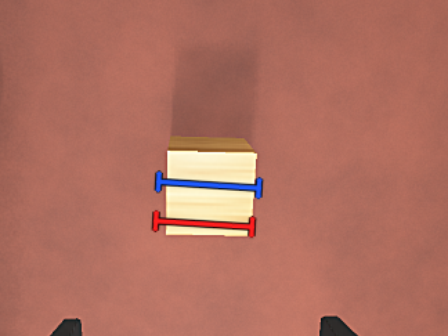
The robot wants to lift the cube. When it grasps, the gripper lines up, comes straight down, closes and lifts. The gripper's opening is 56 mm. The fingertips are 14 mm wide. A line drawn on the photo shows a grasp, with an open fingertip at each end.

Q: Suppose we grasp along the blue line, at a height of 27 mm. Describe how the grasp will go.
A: It's held firmly, and lifts cleanly.
